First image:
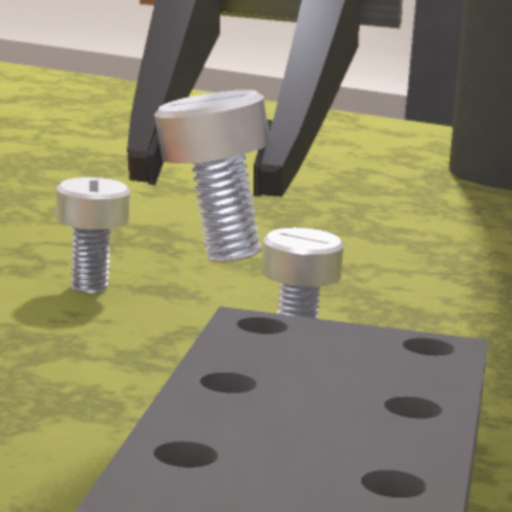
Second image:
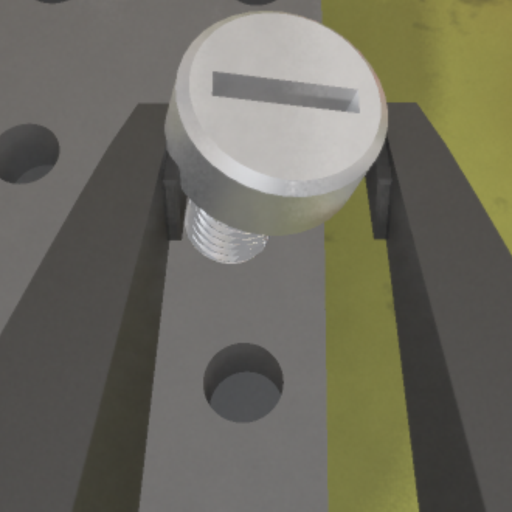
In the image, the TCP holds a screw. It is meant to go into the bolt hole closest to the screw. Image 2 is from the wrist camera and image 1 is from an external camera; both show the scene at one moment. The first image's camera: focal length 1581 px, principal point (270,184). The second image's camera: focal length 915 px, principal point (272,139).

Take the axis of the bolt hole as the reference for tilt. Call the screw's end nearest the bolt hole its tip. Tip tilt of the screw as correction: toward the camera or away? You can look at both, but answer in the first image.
As correction, the tip should be tilted 3° away from the camera.

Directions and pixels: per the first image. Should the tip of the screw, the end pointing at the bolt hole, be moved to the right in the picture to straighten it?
No

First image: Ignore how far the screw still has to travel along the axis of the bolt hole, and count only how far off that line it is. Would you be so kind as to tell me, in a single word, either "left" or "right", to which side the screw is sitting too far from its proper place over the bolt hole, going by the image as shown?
left

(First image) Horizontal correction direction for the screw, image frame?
right

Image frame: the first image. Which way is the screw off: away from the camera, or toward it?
toward

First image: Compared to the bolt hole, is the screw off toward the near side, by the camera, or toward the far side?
Toward the near side, 15.5 mm.
